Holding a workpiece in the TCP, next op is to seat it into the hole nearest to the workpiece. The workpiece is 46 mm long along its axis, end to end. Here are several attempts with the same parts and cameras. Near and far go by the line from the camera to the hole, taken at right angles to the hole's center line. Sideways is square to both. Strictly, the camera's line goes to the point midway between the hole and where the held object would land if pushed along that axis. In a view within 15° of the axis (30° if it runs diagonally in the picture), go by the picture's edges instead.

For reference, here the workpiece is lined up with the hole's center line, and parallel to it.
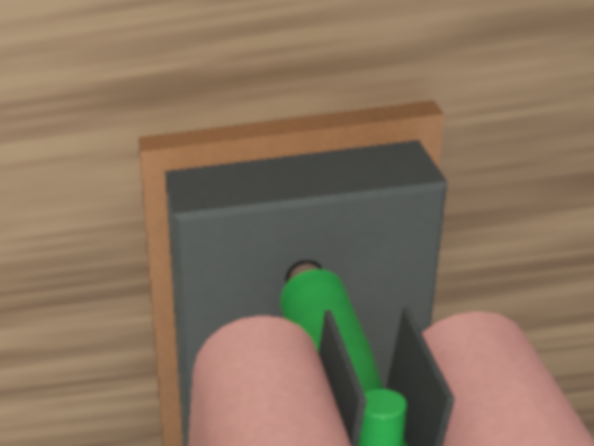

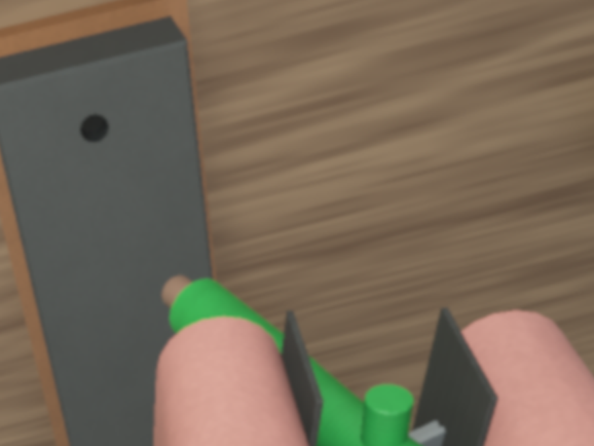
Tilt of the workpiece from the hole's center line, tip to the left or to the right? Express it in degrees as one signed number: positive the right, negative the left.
-18
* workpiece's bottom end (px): (175, 290)
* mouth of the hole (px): (94, 128)
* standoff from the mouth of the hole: 52.5 mm

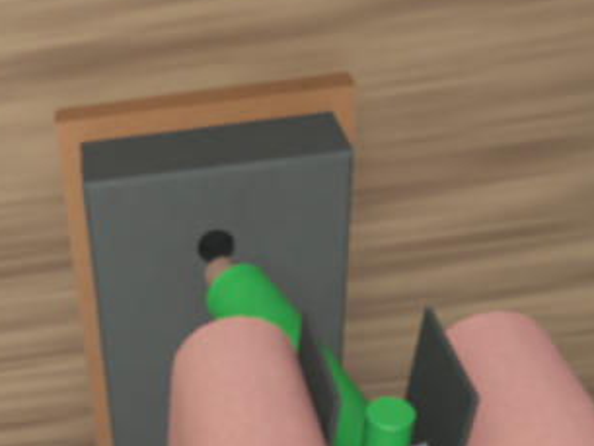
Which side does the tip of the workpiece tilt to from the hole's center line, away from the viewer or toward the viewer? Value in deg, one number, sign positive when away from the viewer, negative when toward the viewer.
-10
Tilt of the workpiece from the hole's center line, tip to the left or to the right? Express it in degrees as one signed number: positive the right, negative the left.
-16
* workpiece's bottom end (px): (219, 271)
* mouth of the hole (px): (216, 246)
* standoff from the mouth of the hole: 4.2 mm

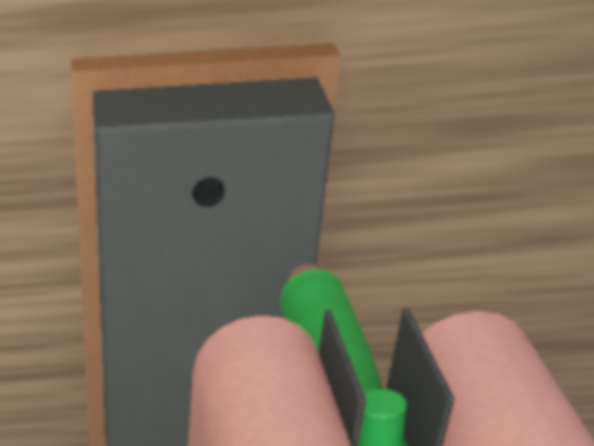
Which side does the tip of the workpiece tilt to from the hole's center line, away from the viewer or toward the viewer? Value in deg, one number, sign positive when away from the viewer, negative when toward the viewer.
+2
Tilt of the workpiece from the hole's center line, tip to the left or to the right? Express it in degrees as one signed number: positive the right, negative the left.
-1
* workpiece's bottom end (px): (304, 278)
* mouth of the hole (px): (208, 192)
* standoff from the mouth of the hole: 22.7 mm

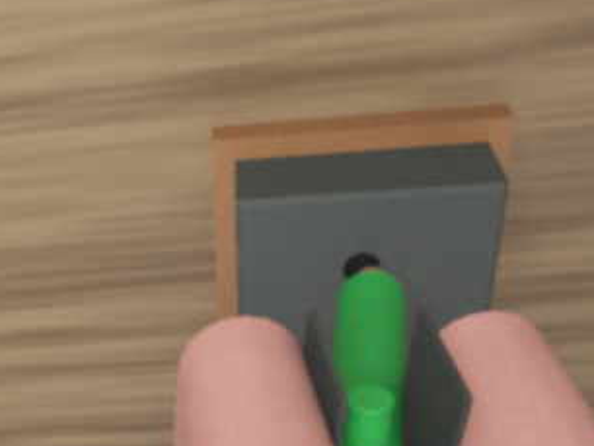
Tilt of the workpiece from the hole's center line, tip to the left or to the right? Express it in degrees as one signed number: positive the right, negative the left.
+7
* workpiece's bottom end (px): (371, 280)
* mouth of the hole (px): (361, 268)
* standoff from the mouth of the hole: 4.9 mm

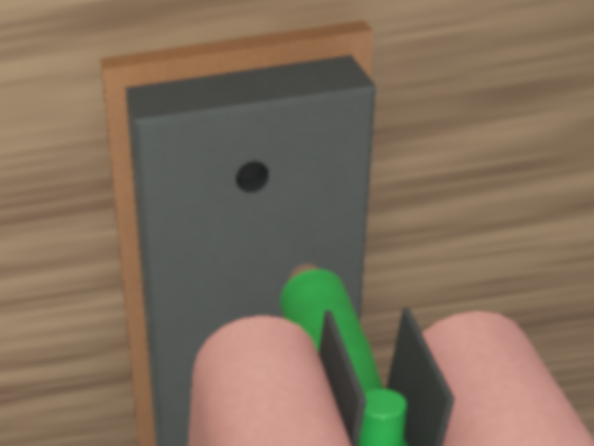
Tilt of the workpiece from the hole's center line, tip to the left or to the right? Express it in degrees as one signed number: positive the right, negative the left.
+2
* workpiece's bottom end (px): (304, 278)
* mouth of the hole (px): (252, 177)
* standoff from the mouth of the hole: 22.4 mm

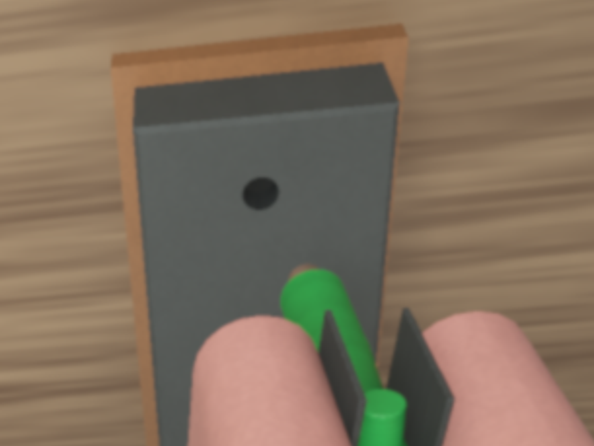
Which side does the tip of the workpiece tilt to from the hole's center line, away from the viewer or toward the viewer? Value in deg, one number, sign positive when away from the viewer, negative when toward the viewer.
+2
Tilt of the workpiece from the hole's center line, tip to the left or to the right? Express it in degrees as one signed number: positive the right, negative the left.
-5
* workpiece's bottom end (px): (304, 278)
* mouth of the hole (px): (260, 193)
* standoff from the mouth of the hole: 11.0 mm

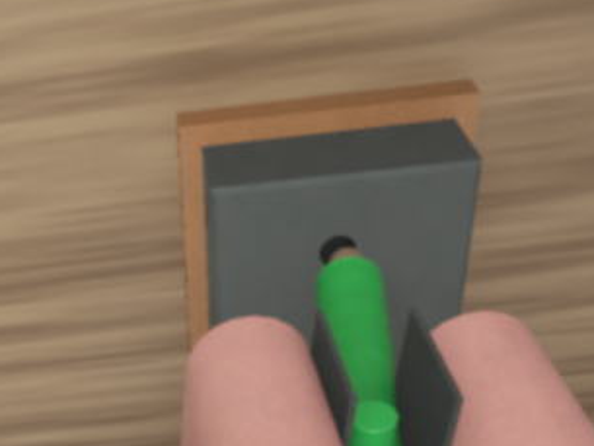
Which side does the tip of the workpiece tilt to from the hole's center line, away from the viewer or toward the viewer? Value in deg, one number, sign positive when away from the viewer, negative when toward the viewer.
-1
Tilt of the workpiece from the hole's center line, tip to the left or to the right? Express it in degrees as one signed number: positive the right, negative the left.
+8
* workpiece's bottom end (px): (346, 261)
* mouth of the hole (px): (338, 252)
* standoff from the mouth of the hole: 4.7 mm
